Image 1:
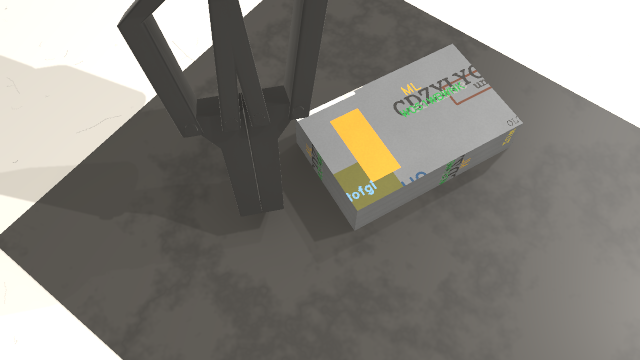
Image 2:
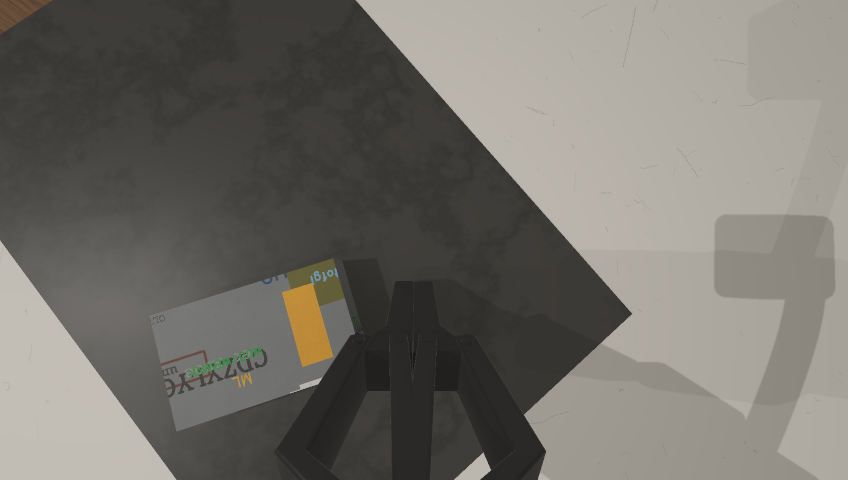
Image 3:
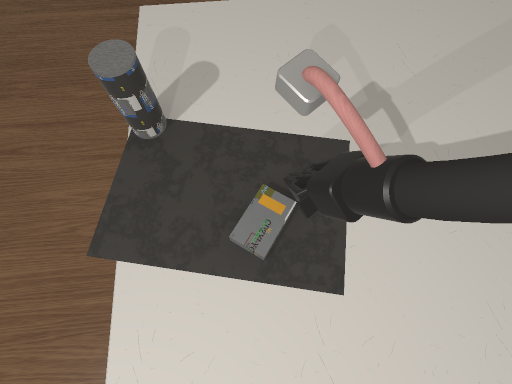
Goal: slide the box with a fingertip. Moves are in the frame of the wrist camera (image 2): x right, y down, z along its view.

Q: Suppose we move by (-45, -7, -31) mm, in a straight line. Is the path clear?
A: No

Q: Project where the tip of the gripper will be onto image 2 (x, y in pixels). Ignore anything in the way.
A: (300, 294)

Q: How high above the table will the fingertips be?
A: 38 mm

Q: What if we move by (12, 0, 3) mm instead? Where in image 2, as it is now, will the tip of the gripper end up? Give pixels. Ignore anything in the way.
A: (437, 297)

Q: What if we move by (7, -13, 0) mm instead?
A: (428, 272)

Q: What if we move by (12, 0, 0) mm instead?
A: (438, 299)

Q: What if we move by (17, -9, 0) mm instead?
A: (448, 280)
